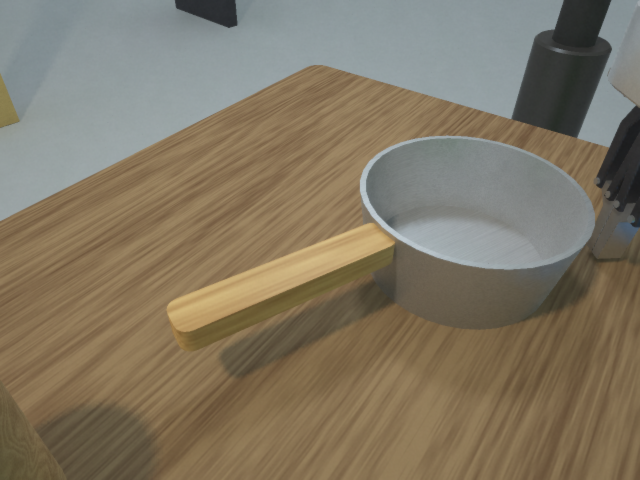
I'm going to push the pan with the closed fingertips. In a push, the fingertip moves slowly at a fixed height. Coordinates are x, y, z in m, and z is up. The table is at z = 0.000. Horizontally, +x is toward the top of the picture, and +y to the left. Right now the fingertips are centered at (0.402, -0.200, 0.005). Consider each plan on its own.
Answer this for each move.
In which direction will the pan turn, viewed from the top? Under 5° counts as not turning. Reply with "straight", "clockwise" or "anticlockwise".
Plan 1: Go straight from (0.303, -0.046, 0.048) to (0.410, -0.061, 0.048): clockwise
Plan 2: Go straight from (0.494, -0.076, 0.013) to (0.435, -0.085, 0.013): straight
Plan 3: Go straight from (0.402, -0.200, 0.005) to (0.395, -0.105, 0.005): straight
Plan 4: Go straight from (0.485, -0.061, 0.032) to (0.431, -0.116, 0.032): clockwise
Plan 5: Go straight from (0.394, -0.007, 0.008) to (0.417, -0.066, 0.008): clockwise
